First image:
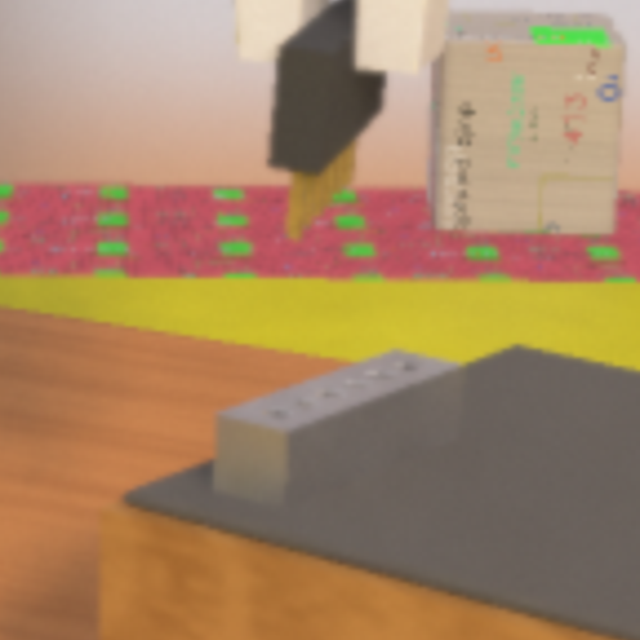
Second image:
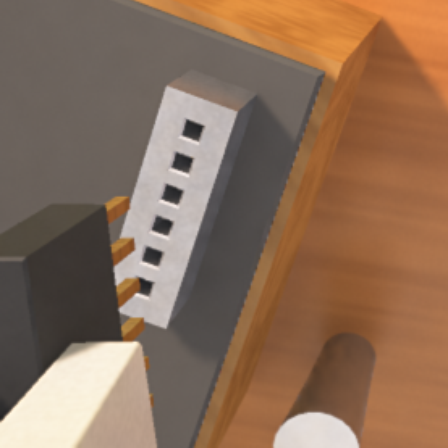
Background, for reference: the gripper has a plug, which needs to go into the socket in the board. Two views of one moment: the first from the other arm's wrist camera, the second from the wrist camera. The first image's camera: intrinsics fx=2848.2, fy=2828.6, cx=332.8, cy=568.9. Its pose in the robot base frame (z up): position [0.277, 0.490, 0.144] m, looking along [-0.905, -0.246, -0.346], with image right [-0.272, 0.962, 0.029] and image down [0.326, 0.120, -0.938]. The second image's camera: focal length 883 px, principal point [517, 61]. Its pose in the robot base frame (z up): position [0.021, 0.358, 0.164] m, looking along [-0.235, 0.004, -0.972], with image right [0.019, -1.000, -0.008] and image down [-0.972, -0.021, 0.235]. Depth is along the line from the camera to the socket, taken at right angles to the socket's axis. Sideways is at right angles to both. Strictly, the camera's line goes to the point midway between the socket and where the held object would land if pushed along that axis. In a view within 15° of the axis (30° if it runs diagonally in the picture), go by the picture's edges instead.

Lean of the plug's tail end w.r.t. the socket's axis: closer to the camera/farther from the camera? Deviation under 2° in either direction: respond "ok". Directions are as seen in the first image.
Closer
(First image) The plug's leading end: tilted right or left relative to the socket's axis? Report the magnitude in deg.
Left, 4°
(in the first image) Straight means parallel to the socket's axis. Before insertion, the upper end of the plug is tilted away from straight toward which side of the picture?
Right
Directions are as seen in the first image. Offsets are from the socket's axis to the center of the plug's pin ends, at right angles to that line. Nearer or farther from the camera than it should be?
farther
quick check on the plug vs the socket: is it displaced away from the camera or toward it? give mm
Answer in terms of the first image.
away from the camera, 3.9 mm
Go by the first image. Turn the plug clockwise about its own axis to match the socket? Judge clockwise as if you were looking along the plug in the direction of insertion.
Yes
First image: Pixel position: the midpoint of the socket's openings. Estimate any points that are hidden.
[343, 388]
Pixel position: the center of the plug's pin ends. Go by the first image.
[320, 209]
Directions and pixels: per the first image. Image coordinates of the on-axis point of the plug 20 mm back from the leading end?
[337, 38]
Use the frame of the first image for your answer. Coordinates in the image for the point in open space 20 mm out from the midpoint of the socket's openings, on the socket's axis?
[349, 220]
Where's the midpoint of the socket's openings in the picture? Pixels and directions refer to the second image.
[166, 211]
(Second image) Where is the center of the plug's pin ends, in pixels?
[135, 303]
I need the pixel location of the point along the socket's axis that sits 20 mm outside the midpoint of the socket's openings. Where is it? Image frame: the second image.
[99, 279]
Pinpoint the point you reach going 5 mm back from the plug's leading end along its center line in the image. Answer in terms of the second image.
[113, 324]
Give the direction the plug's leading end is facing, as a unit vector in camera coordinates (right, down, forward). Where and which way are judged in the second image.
[0.09, -0.20, 0.98]
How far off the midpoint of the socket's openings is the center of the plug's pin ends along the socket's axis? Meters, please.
0.0204 m
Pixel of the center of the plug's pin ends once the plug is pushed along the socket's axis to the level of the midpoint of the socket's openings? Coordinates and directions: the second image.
[197, 231]
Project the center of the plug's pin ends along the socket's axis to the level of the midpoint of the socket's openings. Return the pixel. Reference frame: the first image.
[315, 378]
